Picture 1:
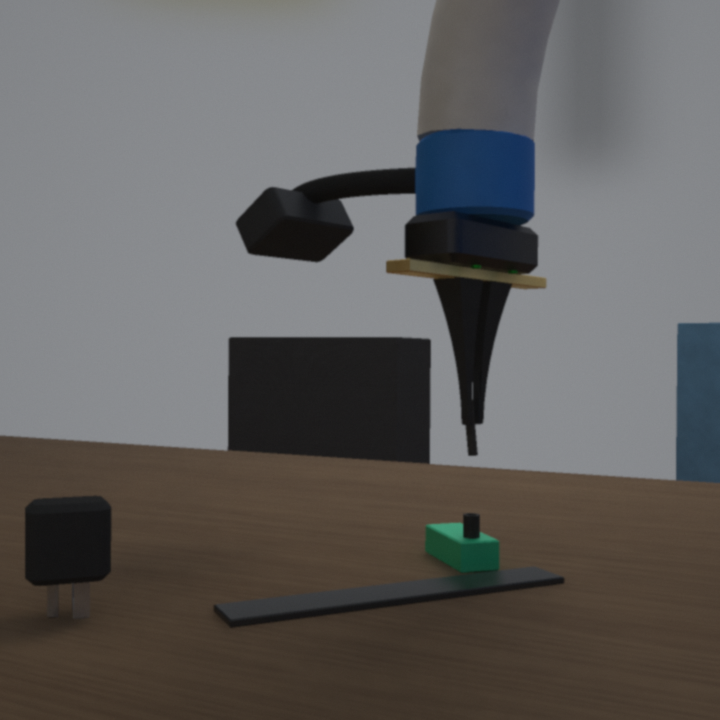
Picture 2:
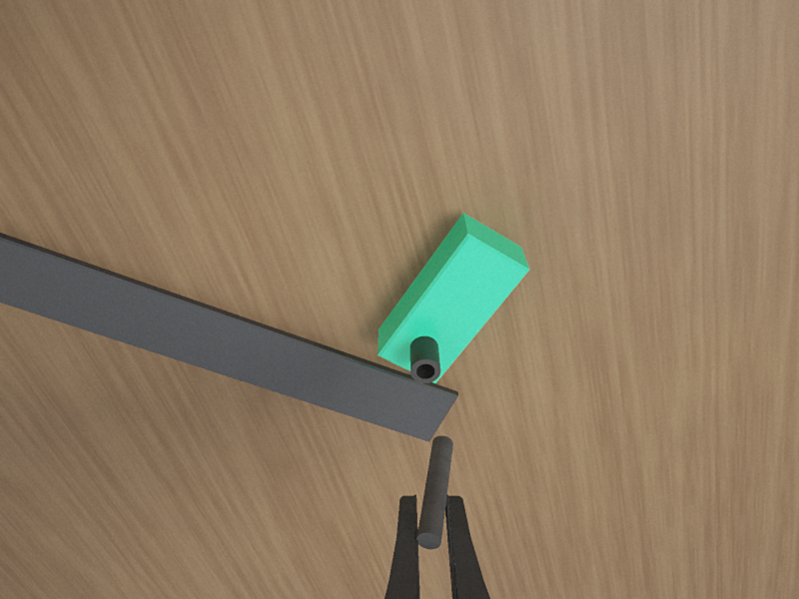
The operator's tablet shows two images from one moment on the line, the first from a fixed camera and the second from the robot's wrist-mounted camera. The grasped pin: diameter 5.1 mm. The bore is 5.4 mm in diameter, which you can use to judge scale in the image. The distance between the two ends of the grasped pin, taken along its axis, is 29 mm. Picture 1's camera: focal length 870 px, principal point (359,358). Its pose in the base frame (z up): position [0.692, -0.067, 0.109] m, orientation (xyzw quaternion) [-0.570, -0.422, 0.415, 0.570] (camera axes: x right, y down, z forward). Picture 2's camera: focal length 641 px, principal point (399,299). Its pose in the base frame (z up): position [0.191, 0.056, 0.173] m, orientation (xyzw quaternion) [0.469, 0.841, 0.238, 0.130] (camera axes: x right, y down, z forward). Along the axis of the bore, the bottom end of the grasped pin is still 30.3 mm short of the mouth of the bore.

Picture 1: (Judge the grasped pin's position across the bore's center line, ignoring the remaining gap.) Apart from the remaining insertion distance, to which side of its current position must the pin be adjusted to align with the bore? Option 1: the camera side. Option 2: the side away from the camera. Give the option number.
1
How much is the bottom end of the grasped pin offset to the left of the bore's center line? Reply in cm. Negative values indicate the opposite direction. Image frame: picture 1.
-0.05
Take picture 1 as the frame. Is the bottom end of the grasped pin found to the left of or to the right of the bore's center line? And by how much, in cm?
Right, 0.05 cm
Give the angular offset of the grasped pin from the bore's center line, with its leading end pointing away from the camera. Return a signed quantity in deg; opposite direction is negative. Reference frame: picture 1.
8
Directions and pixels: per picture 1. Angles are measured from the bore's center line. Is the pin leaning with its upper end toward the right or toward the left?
Its upper end is leaning toward the left.
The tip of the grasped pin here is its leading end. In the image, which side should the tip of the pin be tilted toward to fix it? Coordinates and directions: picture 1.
Left
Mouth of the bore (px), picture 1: (471,514)
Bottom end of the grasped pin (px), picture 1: (472,454)
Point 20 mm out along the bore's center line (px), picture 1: (471,475)
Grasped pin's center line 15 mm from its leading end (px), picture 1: (470,426)
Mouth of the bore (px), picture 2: (425,371)
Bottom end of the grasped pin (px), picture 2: (442,443)
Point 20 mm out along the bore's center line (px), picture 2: (428,419)
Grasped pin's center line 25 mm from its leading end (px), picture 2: (431,526)
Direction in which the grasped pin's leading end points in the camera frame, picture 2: [0.16, -0.51, 0.84]
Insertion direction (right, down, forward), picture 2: [0.00, -0.52, 0.85]
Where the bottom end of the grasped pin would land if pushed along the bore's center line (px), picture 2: (436,367)
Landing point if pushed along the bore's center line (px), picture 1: (472,513)
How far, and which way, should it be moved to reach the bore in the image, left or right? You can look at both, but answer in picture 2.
3.1 mm left
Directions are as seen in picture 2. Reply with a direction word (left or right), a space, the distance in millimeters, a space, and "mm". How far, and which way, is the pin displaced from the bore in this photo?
right 3.1 mm
